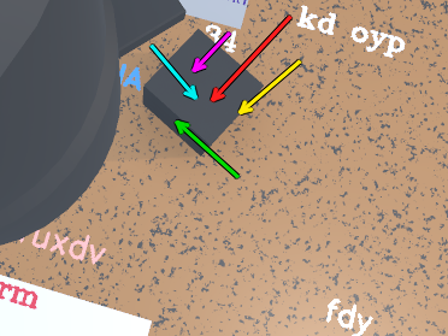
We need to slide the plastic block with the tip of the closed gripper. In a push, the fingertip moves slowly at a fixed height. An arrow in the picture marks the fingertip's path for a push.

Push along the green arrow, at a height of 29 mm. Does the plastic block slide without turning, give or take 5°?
No.
